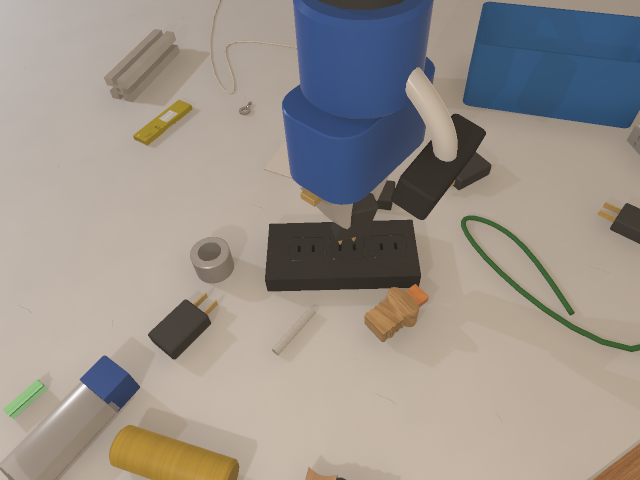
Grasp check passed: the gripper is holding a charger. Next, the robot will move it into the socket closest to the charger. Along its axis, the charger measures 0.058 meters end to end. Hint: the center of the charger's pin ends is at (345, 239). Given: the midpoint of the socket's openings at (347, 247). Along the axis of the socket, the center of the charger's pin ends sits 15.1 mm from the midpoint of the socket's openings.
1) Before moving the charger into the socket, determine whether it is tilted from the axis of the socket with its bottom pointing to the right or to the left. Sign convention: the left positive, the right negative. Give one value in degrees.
11
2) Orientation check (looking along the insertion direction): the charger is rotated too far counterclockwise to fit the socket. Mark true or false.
True
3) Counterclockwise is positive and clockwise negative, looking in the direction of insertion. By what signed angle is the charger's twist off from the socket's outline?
+19°
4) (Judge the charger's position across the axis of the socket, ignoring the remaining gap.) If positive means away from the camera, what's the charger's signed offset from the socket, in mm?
-3.3 mm
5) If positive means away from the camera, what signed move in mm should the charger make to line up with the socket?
+3.3 mm
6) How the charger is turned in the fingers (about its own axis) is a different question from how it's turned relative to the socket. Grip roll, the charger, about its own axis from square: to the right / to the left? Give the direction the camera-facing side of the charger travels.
Left
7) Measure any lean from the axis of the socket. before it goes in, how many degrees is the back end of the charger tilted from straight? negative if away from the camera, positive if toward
+8°
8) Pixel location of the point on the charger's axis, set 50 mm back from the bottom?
(357, 208)
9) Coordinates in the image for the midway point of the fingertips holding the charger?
(357, 211)
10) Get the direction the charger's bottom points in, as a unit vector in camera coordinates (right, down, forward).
[-0.14, 0.50, 0.85]
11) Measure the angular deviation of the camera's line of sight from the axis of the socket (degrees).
37 deg
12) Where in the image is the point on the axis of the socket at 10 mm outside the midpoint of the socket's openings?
(347, 240)
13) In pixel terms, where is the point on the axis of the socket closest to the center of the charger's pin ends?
(347, 236)
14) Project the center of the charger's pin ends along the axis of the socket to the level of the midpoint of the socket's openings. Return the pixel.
(345, 250)
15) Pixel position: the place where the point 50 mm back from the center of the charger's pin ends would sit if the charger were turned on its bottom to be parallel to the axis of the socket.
(345, 201)
